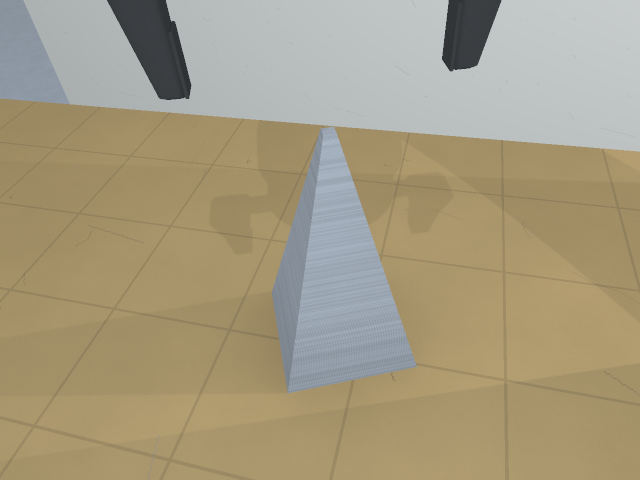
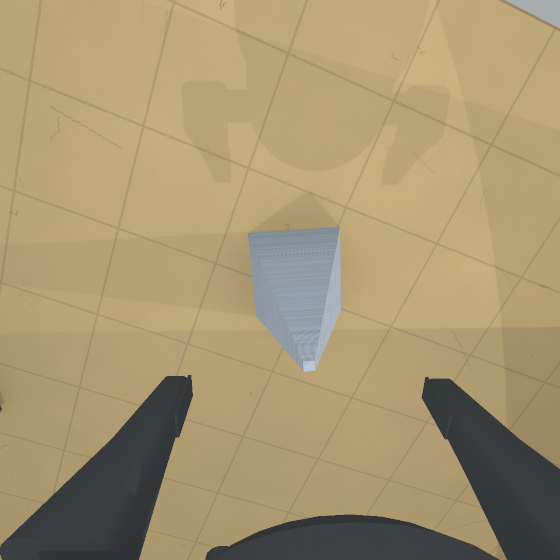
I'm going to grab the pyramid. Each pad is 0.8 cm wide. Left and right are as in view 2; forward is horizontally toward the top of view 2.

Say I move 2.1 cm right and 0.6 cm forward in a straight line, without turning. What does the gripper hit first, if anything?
Nothing
